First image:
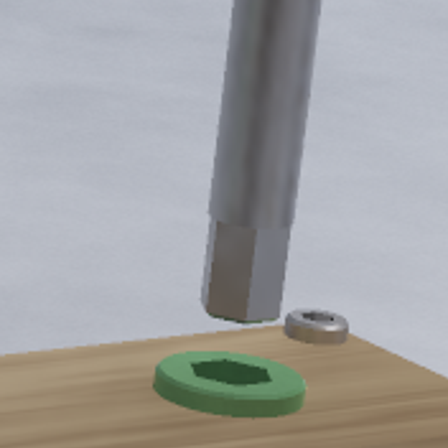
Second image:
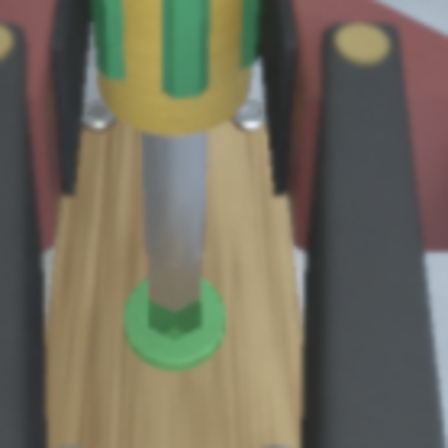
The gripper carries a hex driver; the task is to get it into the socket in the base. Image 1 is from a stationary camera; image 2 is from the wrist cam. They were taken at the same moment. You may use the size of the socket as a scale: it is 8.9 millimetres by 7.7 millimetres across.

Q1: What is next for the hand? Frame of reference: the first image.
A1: It's lined up and straight, so guide it straight in.
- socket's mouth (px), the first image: [231, 372]
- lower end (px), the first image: [239, 313]
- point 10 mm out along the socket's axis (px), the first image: [242, 276]
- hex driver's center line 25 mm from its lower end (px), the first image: [269, 70]
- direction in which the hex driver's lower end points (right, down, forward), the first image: [-0.09, 0.95, 0.30]
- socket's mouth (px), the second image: [174, 313]
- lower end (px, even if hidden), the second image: [174, 287]
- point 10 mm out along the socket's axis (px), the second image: [174, 270]
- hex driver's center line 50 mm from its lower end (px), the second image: [174, 27]
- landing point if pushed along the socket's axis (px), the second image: [174, 313]
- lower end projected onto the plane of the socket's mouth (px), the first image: [232, 372]
